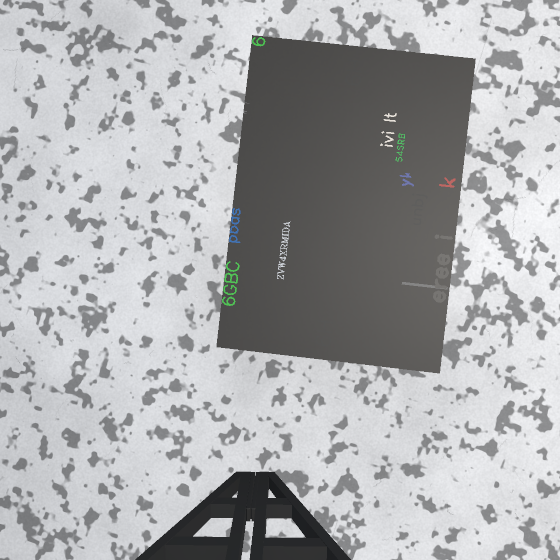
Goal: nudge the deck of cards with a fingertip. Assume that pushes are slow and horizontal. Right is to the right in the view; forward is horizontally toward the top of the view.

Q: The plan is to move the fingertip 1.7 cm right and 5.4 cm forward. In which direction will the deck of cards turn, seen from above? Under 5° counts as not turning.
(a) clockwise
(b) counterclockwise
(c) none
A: c

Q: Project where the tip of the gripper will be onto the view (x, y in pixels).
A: [310, 300]

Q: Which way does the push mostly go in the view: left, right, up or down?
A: up

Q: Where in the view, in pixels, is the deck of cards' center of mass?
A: [341, 208]

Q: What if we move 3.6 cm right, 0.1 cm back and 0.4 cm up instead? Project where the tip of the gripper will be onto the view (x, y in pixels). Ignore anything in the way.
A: [375, 489]

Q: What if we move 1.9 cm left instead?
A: [192, 477]
